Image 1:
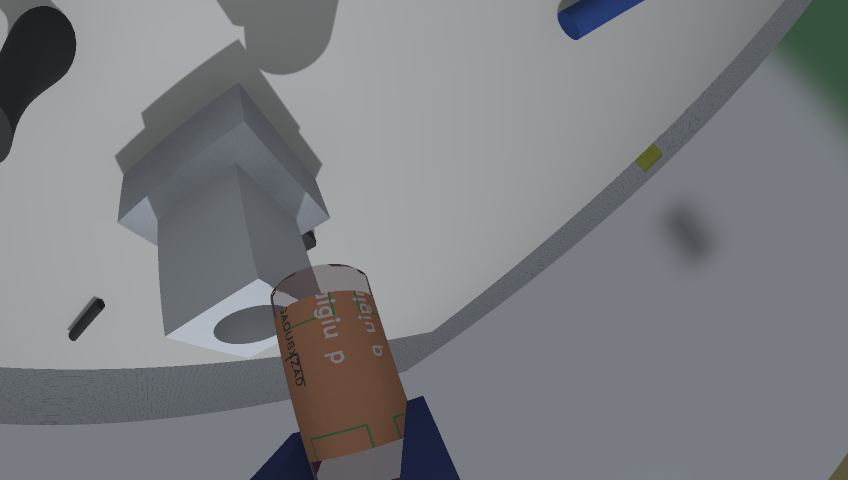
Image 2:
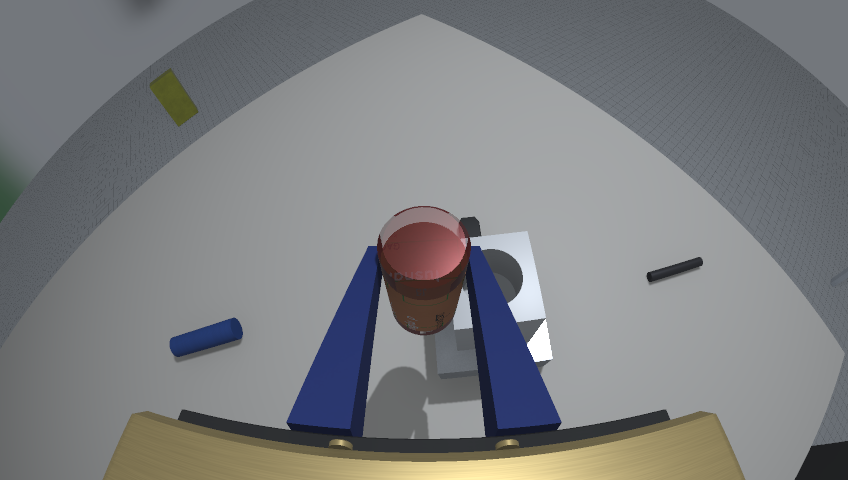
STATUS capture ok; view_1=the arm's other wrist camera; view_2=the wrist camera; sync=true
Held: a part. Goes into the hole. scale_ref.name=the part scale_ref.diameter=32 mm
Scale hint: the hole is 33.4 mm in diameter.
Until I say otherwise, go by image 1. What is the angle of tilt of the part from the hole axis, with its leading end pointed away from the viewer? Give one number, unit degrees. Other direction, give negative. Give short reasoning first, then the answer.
If it were straight, the part would be seen about 63° from end-on
It's seen about 65° from end-on
Its back end leans 65 - 63 = 2° away from the viewer, so its leading end points toward the viewer
So: -2
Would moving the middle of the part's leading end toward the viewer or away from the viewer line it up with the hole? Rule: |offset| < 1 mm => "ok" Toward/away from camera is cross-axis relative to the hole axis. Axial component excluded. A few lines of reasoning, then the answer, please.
Image 1: leading end at [318, 286], hole at [254, 326]
Image 2: leading end at [423, 305], hole at [491, 277]
Let g be the gap along the axis, d the offset away from image 1's camera, and s the offset to the right in image 1
s ≈ 26.2 mm
In image 1 it looks -7.4 mm out along the axis: 0.91 g + 0.4 d - 0.04 s = -7.4
In image 2 it looks -18.8 mm out along the axis: 0.4 g + 0.9 d + 0.18 s = -18.8
Solving: g = 5.6 mm, d = -28.6 mm
So: away
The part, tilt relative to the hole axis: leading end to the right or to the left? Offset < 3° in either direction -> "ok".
right
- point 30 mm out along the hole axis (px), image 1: [276, 399]
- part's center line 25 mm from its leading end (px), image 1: [337, 360]
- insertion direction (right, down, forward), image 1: [-0.44, -0.78, 0.45]
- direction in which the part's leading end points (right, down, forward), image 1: [-0.33, -0.83, 0.45]
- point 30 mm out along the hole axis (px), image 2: [495, 250]
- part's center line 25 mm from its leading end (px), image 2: [423, 286]
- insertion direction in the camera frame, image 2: [0.12, 0.49, 0.87]
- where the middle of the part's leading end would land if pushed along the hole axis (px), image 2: [425, 308]
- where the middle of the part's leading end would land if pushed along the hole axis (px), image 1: [313, 271]
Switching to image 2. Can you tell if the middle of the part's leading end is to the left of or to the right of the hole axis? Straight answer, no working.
left
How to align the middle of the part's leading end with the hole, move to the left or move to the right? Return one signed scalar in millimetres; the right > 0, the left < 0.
35.8
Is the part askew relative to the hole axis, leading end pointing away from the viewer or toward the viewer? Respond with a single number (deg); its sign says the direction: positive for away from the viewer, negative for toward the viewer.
0
